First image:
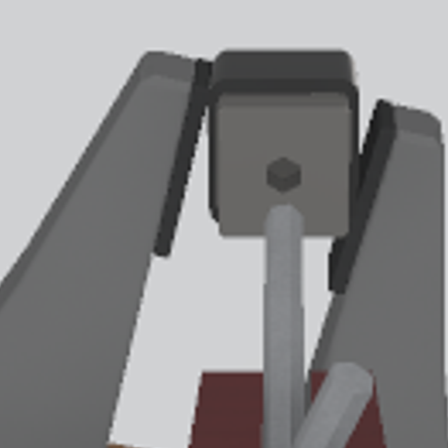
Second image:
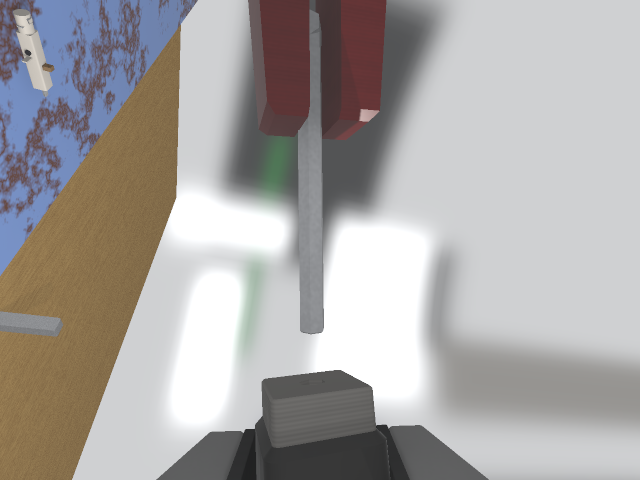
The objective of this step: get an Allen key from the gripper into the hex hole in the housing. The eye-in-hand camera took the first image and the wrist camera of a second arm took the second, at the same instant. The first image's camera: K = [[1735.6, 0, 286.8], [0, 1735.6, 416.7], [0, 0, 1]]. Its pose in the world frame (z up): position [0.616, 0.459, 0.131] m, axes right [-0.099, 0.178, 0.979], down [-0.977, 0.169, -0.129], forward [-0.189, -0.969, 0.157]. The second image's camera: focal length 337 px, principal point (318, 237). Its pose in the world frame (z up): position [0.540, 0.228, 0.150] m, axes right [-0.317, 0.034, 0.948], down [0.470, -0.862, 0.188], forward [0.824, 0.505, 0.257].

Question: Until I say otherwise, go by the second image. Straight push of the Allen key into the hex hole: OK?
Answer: Not yet. Tilt the Allen key's rear end 3° to the left and 13° further from the camera, pivoting on its tip. Twist it 21° anticlockwise, as seen from its rear end. Shift the Allen key 0.6 mm to the left and 2.3 mm further from the camera. Then push it straight in.
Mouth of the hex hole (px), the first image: (283, 175)
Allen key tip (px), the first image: (283, 217)
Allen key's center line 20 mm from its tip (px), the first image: (283, 312)
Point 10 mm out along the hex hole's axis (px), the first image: (283, 201)
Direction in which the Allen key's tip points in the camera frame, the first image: [0.00, -0.64, 0.77]
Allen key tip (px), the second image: (312, 331)
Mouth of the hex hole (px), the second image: (312, 382)
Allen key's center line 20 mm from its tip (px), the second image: (311, 221)
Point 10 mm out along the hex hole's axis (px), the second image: (308, 326)
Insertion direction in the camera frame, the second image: [0.07, 0.98, -0.20]
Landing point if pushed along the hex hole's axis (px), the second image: (315, 384)
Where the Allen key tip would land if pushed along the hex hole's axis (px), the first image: (283, 192)
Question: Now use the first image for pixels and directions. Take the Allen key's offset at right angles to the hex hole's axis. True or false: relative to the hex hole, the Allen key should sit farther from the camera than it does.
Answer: False
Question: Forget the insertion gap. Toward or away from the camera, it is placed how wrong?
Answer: Too far away from the camera
